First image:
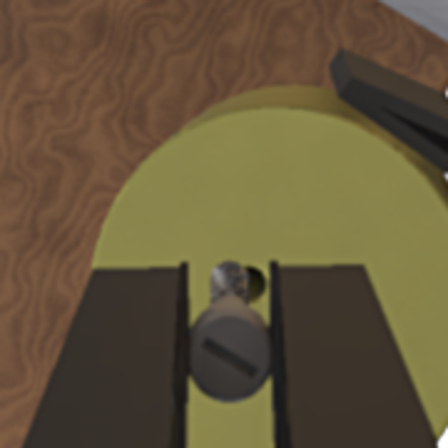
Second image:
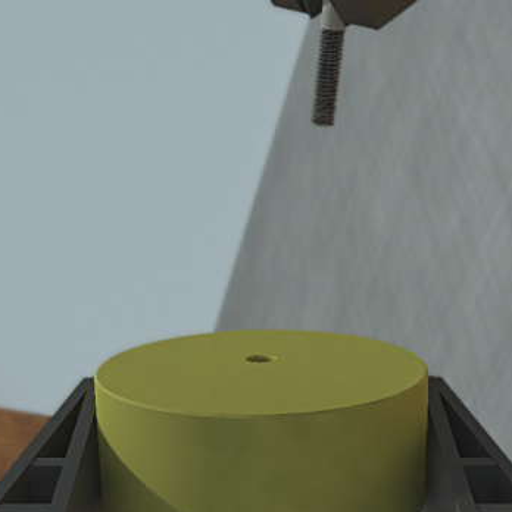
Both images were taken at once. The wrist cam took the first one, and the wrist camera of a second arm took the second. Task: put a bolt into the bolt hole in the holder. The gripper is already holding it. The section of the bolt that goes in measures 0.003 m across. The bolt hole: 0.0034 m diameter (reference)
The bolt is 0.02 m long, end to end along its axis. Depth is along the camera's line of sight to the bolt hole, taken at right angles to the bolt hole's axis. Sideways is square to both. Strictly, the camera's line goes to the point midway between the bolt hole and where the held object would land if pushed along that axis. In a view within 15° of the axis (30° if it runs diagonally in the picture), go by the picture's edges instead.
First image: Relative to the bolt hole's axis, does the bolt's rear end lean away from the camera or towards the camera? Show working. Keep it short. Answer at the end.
Tip at (229, 279)
20 mm back along its center line: (229, 355)
If it were straight, that would be at (180, 363)
The difference has a component of 31.8 px towards the camera
At about 15.69 px/mm, that's 31.8 / 15.69 = 2.0 mm
Its rear end leans asin(2.0 / 20) = 6° that way, so its tip points away from the camera
So: towards
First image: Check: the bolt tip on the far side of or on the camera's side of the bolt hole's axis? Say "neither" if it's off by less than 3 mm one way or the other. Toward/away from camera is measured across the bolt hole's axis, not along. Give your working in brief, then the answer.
The first image: tip at (229, 279), bolt hole at (250, 283)
The second image: tip at (321, 124), bolt hole at (261, 358)
Let g be the gap along the axis, d the offset away from the first image's camera, and s the offset to the right in the first image
s ≈ -1.8 mm
In the first image it looks 0.5 mm out along the axis: 0.29 g + 0.96 d + 0.02 s = 0.5
In the second image it looks 26.9 mm out along the axis: 0.97 g - 0.02 d - 0.25 s = 26.9
Solving: g = 27.1 mm, d = -7.6 mm
So: camera's side
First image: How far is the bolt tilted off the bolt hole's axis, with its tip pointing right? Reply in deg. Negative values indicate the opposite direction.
-7
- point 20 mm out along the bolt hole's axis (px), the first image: (216, 348)
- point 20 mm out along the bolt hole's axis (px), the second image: (258, 191)
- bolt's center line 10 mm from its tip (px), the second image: (332, 34)
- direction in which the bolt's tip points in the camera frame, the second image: [-0.09, 0.90, 0.42]
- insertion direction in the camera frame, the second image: [0.02, 0.95, 0.31]
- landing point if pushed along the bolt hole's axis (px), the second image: (322, 352)
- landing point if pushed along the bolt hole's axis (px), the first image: (272, 205)
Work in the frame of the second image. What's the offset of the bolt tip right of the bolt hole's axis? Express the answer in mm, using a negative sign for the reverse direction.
7.4
